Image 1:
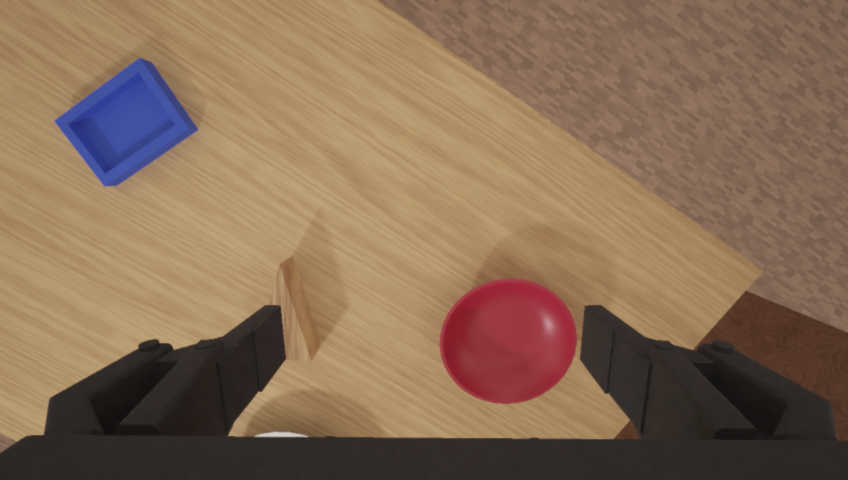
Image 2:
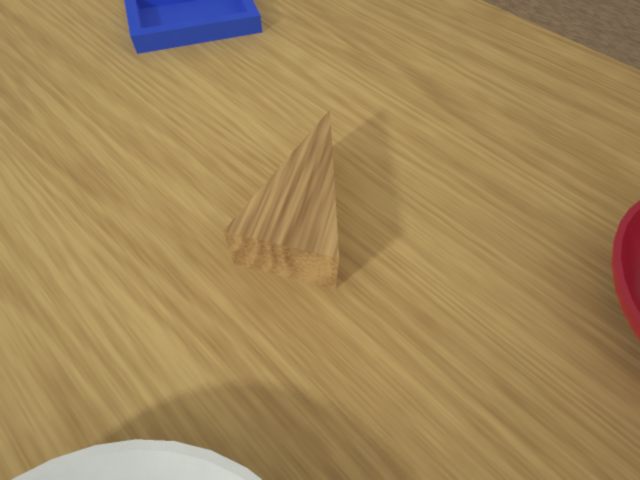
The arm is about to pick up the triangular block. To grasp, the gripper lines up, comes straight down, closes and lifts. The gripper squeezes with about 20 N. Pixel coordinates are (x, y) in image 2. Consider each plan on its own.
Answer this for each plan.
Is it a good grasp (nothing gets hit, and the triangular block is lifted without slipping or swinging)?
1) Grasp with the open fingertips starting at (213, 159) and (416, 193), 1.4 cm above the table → Yes.
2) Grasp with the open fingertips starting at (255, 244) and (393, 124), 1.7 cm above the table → No.
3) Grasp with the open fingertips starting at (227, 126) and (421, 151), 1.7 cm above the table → Yes.
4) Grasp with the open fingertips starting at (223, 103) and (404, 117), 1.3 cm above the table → No.
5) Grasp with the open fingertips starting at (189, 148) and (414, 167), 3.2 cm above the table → No.
